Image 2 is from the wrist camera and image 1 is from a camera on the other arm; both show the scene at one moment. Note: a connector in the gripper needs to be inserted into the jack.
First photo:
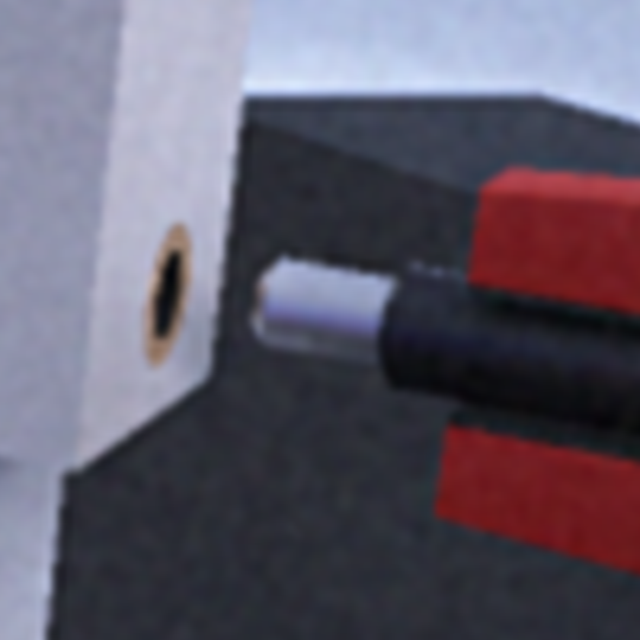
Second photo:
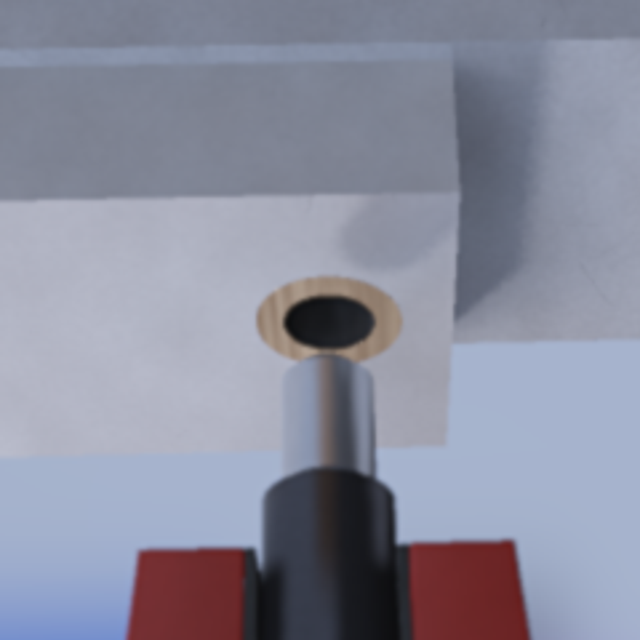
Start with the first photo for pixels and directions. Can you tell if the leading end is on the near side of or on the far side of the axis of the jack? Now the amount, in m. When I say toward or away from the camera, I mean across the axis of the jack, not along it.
0.004 m to the far side
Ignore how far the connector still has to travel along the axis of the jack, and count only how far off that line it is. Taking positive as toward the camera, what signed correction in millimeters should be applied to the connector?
+4 mm
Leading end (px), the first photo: (263, 301)
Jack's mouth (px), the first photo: (168, 294)
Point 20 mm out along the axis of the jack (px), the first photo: (366, 331)
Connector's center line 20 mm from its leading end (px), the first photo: (462, 338)
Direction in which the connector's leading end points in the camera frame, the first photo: [-0.95, -0.19, 0.26]
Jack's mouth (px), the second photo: (329, 322)
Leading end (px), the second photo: (327, 372)
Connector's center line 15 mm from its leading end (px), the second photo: (329, 513)
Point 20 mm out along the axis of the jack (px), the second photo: (331, 500)
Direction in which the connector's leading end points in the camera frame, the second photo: [-0.04, -0.92, 0.39]
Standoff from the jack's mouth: 0.009 m
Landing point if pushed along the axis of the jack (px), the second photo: (326, 297)
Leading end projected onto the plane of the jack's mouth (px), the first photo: (180, 286)
